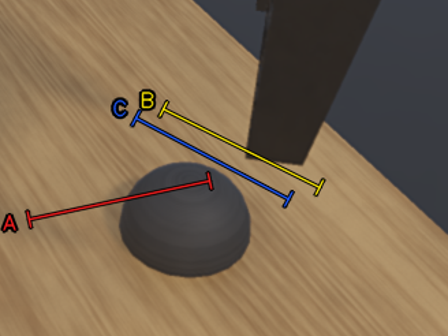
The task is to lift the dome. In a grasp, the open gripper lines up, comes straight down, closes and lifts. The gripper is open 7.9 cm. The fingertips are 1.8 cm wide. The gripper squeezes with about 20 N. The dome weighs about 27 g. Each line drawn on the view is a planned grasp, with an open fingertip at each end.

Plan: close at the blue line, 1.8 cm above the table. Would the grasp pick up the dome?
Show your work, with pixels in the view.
Open fingertips: (136, 118) and (288, 199)
Way in: clear.
The fingers overlap it by 0.4 cm from their tips.
They only catch its edge, so the first finger pushes it aside.
Answer: No
